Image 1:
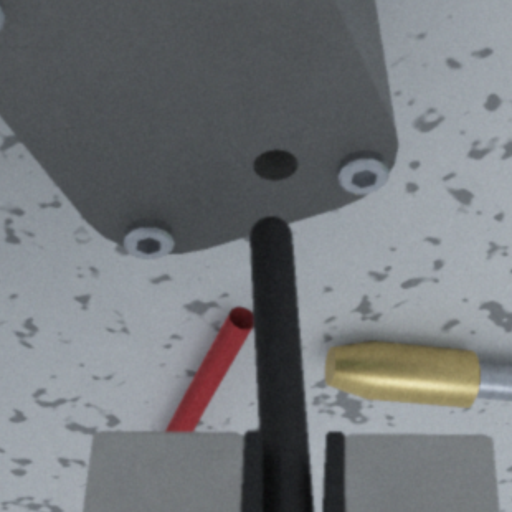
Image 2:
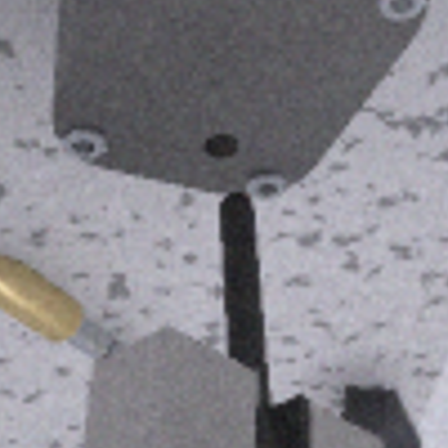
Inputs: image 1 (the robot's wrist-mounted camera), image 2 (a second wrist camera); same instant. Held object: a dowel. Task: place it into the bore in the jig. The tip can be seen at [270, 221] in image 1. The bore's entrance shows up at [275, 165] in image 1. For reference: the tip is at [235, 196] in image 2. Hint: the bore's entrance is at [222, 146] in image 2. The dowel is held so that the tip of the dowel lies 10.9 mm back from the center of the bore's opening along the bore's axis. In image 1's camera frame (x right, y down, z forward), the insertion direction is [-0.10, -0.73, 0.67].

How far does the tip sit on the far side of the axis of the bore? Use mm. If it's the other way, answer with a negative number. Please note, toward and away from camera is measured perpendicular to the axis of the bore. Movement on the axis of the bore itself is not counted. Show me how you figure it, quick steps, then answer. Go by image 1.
Image 1: tip at [270, 221], bore at [275, 165]
Image 2: tip at [235, 196], bore at [222, 146]
Let g be the gap along the axis, d the offset away from image 1's camera, and s the offset to the right in image 1
s ≈ -1.0 mm
In image 1 it looks 5.9 mm out along the axis: 0.73 g + 0.69 d = 5.9
In image 2 it looks 1.3 mm across the axis (right is positive): -0.71 d + 0.7 s = 1.3
Solving: g = 10.7 mm, d = -2.8 mm
So: -2.8

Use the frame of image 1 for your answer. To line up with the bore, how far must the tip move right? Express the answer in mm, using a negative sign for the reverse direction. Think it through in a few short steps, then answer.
Tip at [270, 221], bore at [275, 165]
Gap along the axis ≈ 10.9 mm
Pushed straight in, it lands at [265, 148]
Its miss has a component of 9.1 px left
Scale that way ≈ 8.87 px/mm
Offset = 9.1 / 8.87 = 1.0 mm
So: 1.0
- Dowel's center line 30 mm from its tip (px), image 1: [286, 471]
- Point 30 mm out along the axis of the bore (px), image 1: [291, 386]
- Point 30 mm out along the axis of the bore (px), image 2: [234, 335]
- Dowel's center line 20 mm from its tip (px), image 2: [245, 330]
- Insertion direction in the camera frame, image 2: [-0.10, -0.78, 0.62]
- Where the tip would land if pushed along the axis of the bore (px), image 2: [231, 132]
